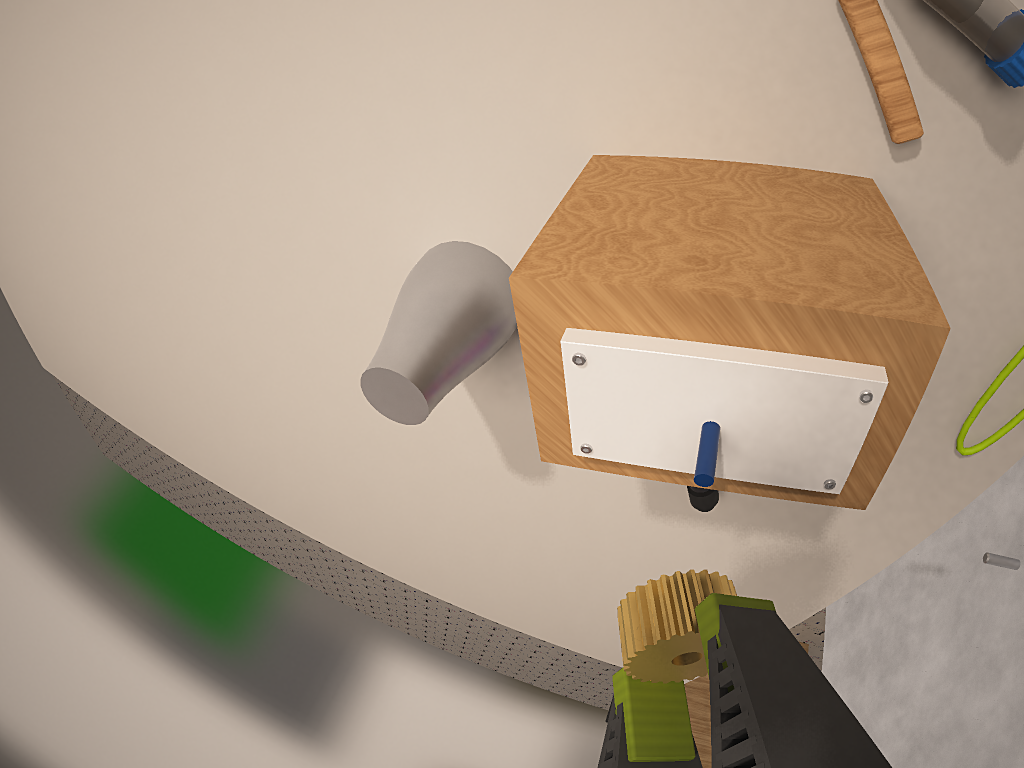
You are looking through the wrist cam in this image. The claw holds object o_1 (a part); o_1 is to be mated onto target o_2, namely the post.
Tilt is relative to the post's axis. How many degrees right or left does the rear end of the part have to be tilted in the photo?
20° left.

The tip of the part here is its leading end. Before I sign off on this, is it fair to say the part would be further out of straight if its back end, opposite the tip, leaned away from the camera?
No

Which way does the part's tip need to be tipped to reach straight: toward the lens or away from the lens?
Toward the lens, by 6°.

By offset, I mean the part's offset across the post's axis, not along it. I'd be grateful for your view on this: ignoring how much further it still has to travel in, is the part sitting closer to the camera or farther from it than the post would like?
closer

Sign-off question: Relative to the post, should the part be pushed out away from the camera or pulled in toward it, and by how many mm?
Out away from the camera, 7 mm

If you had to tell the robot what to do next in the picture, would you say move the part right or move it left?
I'd say move it right.

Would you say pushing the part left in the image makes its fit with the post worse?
Yes

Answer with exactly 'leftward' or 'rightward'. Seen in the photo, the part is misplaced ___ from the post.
leftward
